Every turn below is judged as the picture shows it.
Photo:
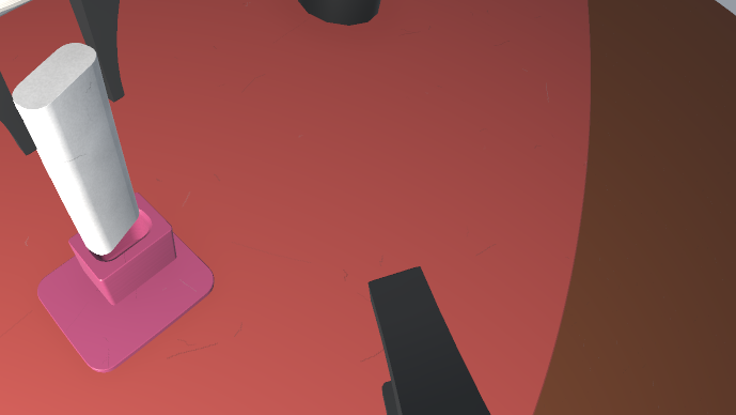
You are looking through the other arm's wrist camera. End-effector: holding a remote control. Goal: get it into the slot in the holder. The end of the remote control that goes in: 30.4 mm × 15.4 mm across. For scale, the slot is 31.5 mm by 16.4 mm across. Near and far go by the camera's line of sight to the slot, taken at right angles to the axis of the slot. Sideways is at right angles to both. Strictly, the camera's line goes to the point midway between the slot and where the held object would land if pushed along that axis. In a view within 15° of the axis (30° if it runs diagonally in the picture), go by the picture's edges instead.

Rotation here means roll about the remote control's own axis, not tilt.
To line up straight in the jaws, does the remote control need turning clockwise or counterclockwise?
Clockwise
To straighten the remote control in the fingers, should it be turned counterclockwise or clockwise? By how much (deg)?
Clockwise, 17 deg
